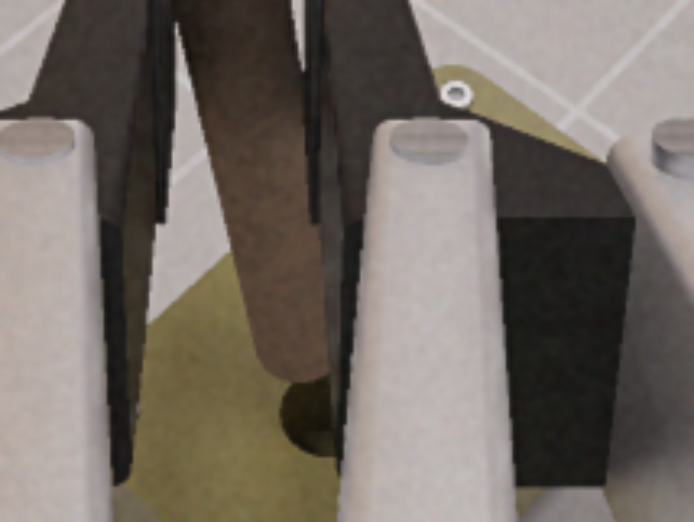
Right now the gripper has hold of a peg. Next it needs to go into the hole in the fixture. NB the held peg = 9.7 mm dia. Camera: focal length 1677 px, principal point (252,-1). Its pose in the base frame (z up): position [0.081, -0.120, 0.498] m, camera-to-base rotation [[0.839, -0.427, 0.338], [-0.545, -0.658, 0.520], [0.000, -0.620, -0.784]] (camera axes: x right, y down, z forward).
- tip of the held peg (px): (300,341)
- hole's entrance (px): (325,413)
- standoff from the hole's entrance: 14 mm
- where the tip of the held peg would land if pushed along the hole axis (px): (297,401)
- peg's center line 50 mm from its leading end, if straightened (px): (314,58)
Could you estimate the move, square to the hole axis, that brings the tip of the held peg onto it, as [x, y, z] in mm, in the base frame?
[1.8, -2.8, 0.0]
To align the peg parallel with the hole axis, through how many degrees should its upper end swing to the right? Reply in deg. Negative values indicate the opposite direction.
8
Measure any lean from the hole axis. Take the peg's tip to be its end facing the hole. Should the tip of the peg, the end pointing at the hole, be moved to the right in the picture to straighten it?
No
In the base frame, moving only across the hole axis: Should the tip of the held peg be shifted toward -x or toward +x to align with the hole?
+x
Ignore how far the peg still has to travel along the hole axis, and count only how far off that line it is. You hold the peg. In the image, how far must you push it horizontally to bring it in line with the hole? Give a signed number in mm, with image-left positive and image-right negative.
-3 mm
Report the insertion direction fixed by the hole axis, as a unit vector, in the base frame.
[0.00, 0.00, -1.00]
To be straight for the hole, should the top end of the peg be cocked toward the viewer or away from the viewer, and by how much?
Toward the viewer, 4°
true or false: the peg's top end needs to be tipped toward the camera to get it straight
true
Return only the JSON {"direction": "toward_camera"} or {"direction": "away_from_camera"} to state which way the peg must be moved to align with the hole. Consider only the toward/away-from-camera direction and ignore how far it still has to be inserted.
{"direction": "toward_camera"}
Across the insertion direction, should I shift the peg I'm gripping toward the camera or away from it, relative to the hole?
I should shift it toward the camera.
